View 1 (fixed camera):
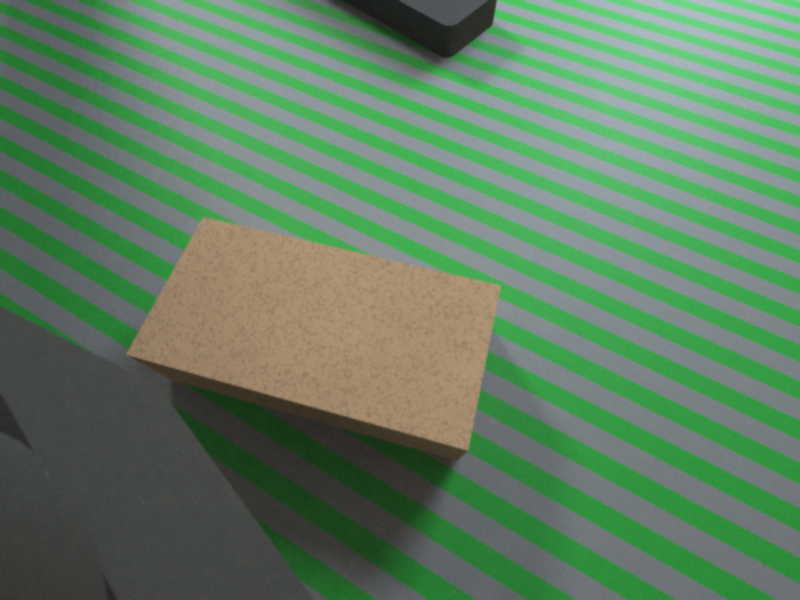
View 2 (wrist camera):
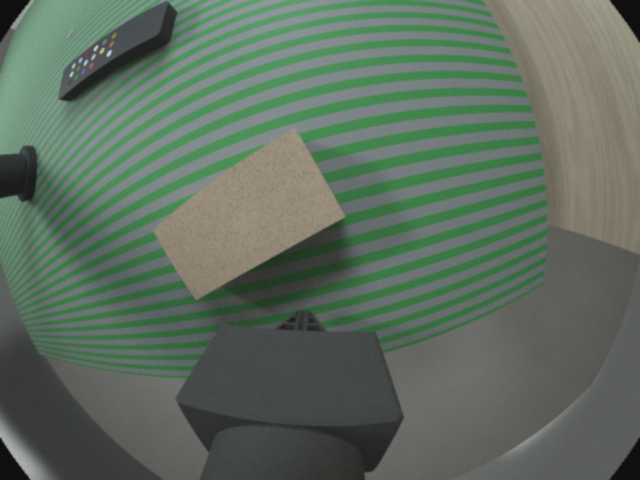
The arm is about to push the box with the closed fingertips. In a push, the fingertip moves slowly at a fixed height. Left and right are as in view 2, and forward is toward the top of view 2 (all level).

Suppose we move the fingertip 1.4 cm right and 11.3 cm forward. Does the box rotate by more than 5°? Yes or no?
Yes
